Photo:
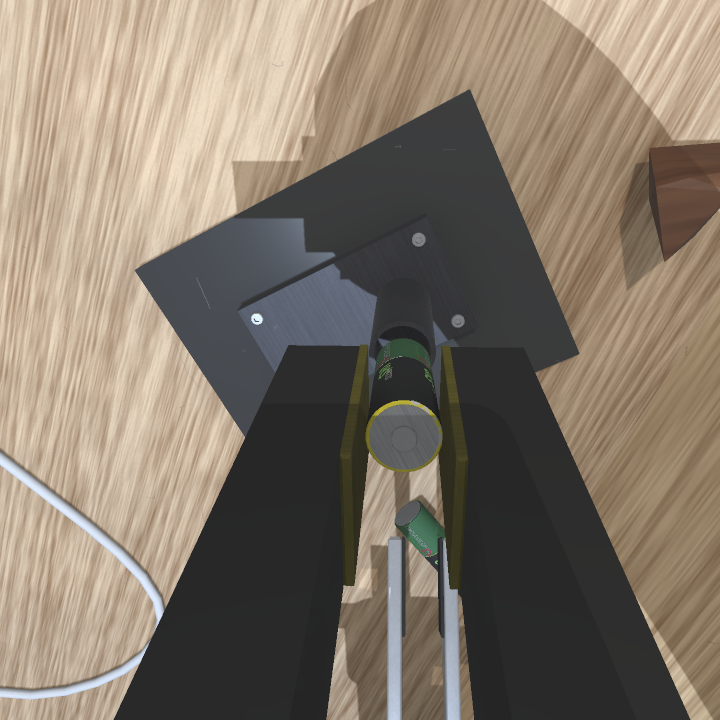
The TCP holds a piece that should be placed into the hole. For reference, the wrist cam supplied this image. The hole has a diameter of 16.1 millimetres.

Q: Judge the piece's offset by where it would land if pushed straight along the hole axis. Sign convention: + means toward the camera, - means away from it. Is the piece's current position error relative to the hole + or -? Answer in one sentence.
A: The error is +.
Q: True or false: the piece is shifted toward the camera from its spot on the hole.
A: True
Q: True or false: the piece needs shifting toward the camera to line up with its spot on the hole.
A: False
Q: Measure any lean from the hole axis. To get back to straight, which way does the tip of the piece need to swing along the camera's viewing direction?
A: Toward the camera
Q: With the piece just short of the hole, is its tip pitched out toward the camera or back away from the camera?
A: Back away from the camera
